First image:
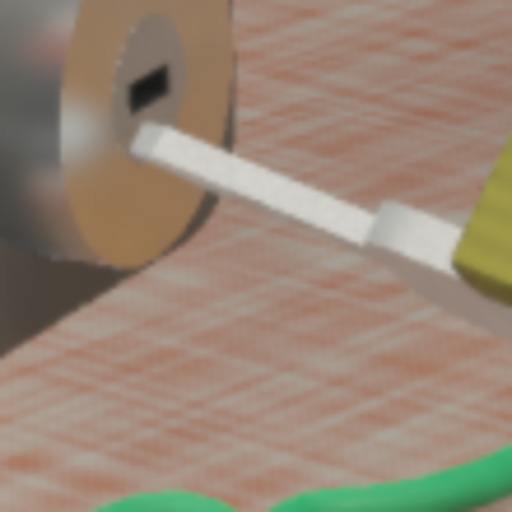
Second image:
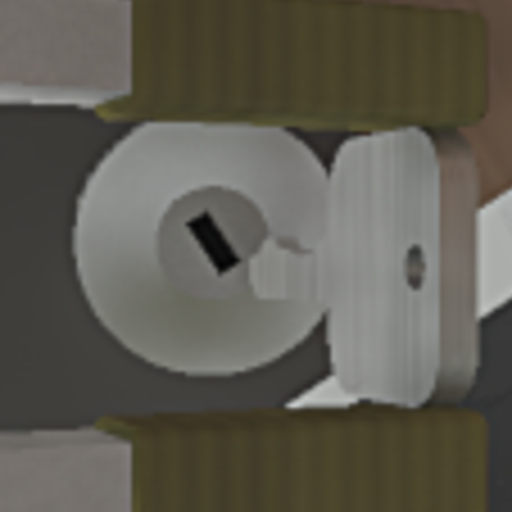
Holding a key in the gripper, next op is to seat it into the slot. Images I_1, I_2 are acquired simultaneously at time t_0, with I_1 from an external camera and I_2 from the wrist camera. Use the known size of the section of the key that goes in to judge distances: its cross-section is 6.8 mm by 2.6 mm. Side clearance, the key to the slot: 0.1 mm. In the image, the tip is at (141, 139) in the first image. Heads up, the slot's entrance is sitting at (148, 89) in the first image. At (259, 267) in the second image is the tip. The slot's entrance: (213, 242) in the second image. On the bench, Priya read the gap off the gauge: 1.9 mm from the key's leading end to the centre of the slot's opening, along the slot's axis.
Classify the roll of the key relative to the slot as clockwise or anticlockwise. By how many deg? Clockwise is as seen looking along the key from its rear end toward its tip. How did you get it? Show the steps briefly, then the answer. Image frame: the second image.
Across its tip, its midline runs from (259, 276) to (259, 258)
Matched to the slot, that would run from (264, 274) to (254, 259)
So it's rolled about 34° clockwise
Answer: Clockwise, 34 deg

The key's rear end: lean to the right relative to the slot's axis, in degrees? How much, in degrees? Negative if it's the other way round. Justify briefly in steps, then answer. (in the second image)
Tip at (259, 267)
30 mm back along its center line: (366, 267)
If it were straight, that would be at (298, 301)
The difference has a component of 70.0 px to the right
At about 10.45 px/mm, that's 70.0 / 10.45 = 6.7 mm
Its rear end leans asin(6.7 / 30) = 13° that way, so its tip points to the left
Answer: 13

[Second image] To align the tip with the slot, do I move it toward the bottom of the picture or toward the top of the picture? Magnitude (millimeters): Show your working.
Tip at (259, 267), slot at (213, 242)
Gap along the axis ≈ 1.9 mm
Pushed straight in, it lands at (257, 265)
Its miss has a component of 23.8 px toward the bottom of the picture
Scale that way ≈ 8.74 px/mm
Offset = 23.8 / 8.74 = 2.7 mm
Answer: Up, 2.7 mm

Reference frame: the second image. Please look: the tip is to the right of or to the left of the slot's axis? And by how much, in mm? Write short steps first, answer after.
Tip at (259, 267), slot at (213, 242)
Gap along the axis ≈ 1.9 mm
Pushed straight in, it lands at (257, 265)
Its miss has a component of 43.6 px to the right
Scale that way ≈ 8.85 px/mm
Offset = 43.6 / 8.85 = 4.9 mm
Answer: Right, 4.9 mm

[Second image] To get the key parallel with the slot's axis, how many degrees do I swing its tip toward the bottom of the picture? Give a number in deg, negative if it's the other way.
-6

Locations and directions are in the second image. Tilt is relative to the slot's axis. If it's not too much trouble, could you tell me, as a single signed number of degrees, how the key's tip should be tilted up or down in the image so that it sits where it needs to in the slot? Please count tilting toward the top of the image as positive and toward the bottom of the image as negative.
+6°
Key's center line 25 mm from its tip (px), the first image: (398, 248)
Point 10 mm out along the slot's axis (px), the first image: (253, 103)
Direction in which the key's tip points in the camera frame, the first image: [-0.85, -0.38, 0.38]
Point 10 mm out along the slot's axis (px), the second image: (222, 251)
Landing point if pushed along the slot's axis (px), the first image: (121, 136)

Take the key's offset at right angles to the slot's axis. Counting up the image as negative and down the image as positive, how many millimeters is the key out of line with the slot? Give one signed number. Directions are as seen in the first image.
+4.2 mm

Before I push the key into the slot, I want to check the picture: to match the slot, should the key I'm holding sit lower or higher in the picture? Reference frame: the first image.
higher
